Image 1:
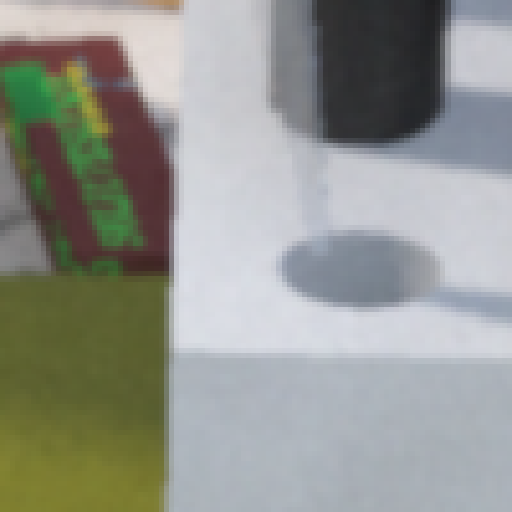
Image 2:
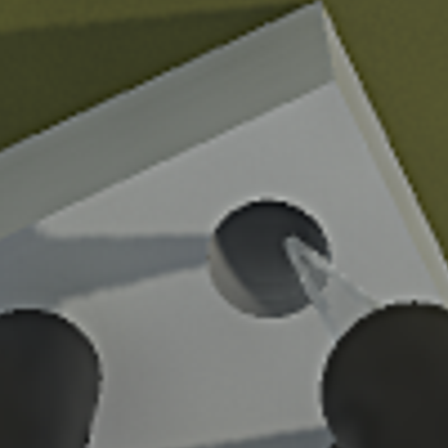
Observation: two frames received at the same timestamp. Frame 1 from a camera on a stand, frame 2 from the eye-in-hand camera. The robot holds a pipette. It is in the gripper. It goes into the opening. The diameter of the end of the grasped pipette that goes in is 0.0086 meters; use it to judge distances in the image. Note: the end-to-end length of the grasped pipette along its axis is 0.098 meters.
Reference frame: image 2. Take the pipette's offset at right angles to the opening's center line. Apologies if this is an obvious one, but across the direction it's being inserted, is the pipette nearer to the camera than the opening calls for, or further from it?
nearer

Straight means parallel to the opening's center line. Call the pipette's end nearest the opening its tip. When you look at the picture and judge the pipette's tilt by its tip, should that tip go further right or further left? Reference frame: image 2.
The tip should go further right.

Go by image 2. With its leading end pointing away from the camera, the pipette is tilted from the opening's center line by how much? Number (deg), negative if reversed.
1
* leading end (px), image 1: (321, 250)
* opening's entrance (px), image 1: (361, 269)
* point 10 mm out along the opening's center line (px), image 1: (365, 159)
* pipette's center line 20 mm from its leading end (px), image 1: (284, 22)
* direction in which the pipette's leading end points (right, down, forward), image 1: [0.15, 0.89, 0.44]
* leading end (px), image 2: (292, 243)
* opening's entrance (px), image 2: (269, 260)
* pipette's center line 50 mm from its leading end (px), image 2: (408, 388)
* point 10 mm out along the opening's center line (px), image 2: (269, 286)
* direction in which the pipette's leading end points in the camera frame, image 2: [-0.32, -0.37, 0.88]
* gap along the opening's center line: 2.2 mm
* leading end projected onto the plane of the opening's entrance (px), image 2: (291, 238)
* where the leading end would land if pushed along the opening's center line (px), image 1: (320, 275)

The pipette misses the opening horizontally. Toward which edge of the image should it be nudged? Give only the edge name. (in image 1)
right

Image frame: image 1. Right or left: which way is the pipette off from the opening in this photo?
It's off to the left.
